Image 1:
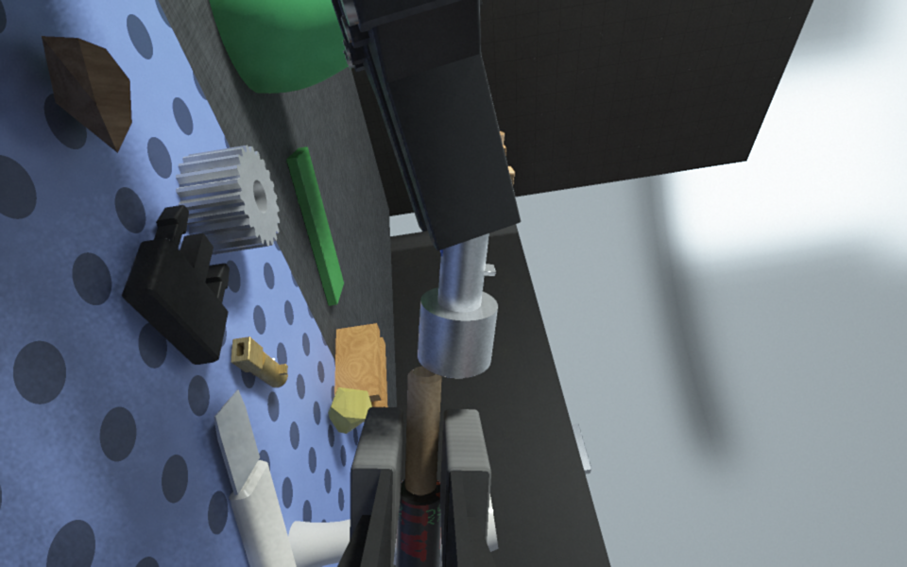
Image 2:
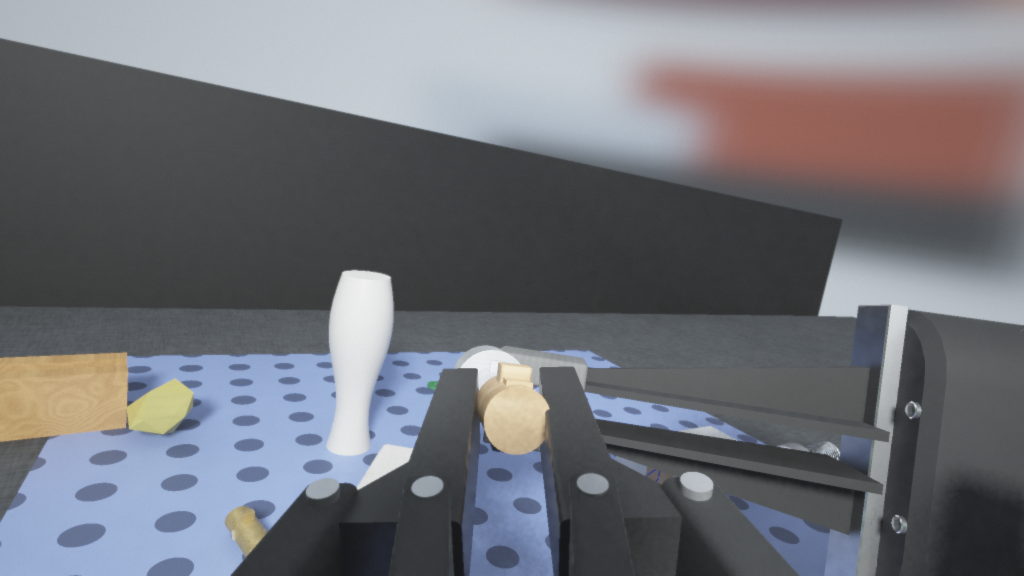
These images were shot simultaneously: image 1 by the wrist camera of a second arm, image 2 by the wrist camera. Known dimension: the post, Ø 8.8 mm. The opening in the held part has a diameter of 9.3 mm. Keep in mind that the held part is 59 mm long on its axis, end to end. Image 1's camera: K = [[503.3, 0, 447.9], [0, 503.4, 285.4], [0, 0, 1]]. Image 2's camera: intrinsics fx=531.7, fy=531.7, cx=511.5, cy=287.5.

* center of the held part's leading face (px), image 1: (454, 357)
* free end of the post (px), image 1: (424, 371)
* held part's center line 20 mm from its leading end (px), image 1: (460, 290)
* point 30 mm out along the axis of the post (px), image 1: (429, 258)
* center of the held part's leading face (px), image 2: (485, 378)
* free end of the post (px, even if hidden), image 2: (500, 405)
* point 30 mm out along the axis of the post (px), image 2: (499, 429)
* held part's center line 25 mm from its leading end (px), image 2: (495, 391)
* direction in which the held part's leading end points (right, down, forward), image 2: [-0.16, 0.03, 0.99]
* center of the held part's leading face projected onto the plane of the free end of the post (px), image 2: (485, 377)
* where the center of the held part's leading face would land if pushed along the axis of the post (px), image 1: (453, 362)
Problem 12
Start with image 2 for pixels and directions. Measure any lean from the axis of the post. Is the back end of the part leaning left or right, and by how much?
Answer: Right, 8°
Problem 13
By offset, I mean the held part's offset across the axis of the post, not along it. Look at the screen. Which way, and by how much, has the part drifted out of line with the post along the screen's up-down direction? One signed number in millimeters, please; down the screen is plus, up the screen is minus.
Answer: -8 mm
